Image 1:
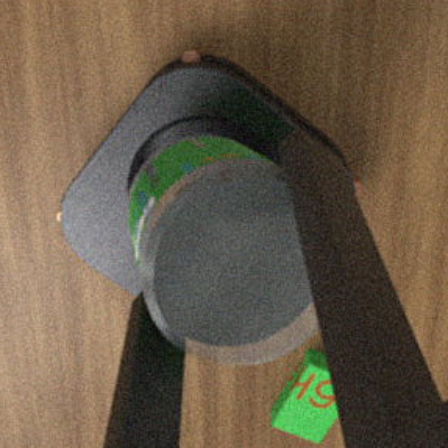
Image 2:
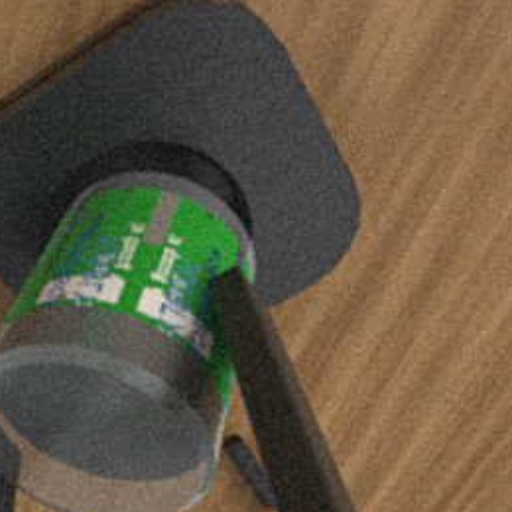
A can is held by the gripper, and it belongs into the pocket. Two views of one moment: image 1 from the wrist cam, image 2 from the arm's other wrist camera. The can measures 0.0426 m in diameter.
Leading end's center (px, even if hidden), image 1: [201, 206]
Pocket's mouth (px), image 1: [207, 191]
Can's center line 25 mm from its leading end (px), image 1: [218, 230]
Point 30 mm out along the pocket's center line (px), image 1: [195, 242]
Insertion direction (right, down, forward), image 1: [0.07, -0.38, 0.92]
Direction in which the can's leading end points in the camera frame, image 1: [-0.21, -0.16, 0.96]
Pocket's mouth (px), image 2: [146, 242]
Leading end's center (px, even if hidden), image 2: [156, 253]
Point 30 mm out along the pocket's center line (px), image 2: [164, 316]
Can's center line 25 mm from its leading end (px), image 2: [128, 327]
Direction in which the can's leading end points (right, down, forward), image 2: [0.28, -0.60, 0.75]
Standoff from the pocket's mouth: 7.0 mm
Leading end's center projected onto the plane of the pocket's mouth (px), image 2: [152, 238]
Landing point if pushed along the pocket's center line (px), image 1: [203, 195]
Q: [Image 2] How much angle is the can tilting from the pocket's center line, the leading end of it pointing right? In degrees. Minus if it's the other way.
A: 21
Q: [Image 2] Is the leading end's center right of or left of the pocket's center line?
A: Right
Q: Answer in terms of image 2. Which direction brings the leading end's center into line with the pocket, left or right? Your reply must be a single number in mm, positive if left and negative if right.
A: 1.7
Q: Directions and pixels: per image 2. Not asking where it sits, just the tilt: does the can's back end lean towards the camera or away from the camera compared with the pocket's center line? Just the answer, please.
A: Away
